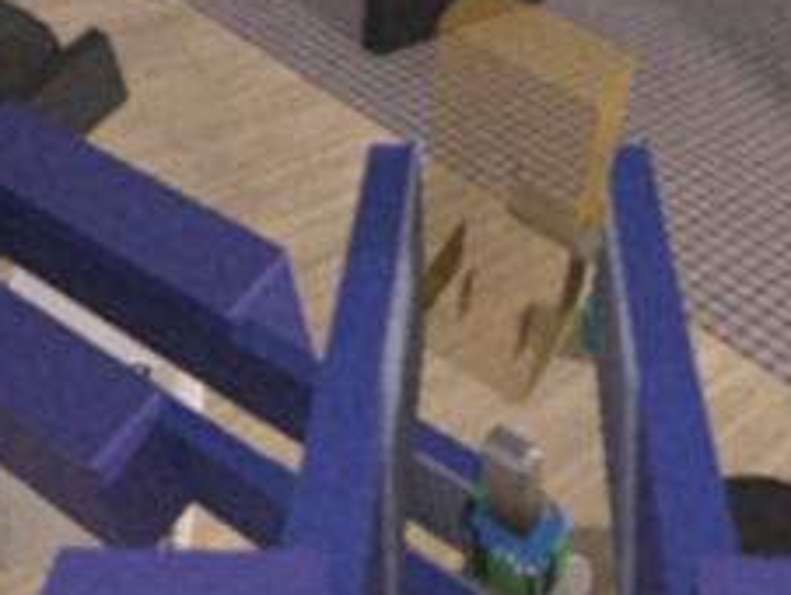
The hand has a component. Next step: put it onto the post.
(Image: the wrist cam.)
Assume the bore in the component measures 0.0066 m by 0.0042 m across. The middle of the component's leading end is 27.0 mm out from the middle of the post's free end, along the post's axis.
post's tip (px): (510, 444)
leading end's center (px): (492, 333)
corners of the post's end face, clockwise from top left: (498, 426), (532, 447), (522, 462), (487, 441)
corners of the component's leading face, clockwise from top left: (465, 262), (573, 327), (521, 411), (409, 340)
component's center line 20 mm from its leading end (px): (509, 219)
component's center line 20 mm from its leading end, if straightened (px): (485, 204)
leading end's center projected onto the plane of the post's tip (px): (499, 474)
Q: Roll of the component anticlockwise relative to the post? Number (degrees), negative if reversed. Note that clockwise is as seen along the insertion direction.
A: 2
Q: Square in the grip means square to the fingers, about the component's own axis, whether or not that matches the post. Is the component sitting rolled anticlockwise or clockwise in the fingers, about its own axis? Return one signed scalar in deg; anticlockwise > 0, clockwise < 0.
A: -31
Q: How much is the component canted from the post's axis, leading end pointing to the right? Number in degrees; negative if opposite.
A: -6
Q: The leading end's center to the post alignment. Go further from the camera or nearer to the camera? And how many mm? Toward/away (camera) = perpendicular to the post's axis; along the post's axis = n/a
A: 3.4 mm further
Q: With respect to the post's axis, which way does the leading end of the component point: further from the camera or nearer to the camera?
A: further
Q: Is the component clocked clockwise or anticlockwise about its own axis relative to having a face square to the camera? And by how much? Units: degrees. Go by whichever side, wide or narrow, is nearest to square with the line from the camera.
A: 23° clockwise
